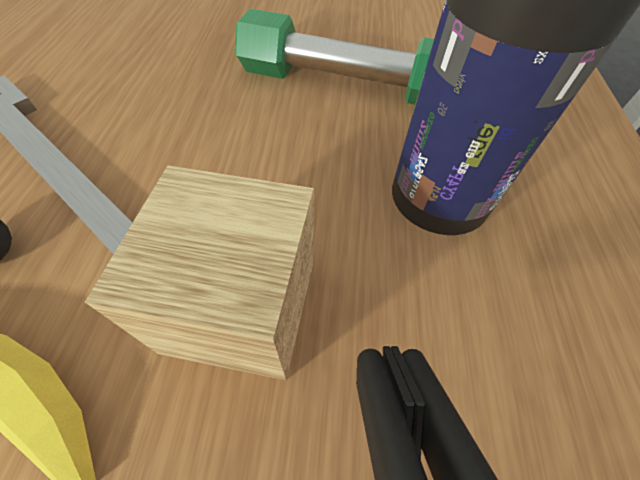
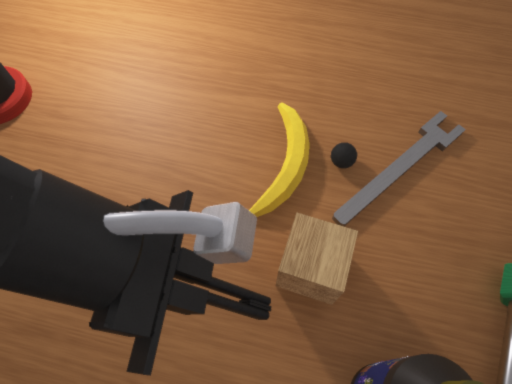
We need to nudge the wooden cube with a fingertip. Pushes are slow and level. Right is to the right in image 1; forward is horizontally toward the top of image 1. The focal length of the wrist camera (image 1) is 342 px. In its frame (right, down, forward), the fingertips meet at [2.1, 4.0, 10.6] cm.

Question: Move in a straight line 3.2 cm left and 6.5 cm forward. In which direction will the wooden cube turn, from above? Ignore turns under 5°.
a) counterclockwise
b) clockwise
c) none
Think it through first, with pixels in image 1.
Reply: The push goes from [388, 368] to [293, 203].
In image 1, it goes mostly up.
The center of mass is at [229, 277]. Projected to the push's height, it's at [214, 244].
The push's line passes right of the center of mass.
Pushing up, right of the center of mass, turns it counterclockwise.
Answer: a

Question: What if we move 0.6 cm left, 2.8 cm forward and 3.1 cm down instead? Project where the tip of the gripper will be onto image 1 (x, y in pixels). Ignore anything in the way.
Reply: [355, 316]
